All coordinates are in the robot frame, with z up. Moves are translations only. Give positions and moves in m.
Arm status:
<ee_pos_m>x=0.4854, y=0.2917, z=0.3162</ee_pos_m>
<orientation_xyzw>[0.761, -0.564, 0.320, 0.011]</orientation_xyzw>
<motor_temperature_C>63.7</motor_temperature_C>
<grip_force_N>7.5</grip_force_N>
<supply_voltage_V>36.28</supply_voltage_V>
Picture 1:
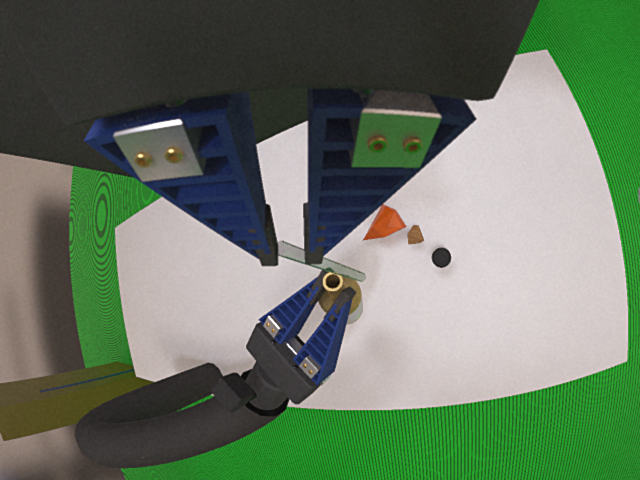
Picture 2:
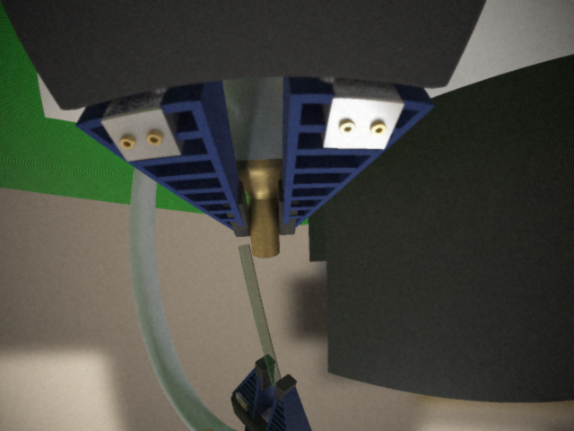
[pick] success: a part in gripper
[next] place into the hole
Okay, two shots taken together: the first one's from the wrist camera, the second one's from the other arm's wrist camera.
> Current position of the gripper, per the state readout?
x=0.4854, y=0.2917, z=0.3162

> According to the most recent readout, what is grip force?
7.5 N

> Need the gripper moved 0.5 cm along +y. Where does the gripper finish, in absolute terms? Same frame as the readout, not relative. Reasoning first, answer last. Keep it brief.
Now at x=0.4854, y=0.2917, z=0.3162
Move by x=0.0000, y=0.0050, z=0.0000
x: 0.4854 + 0.0000 = 0.4854
y: 0.2917 + 0.0050 = 0.2967
z: 0.3162 + 0.0000 = 0.3162
Final answer: x=0.4854, y=0.2967, z=0.3162
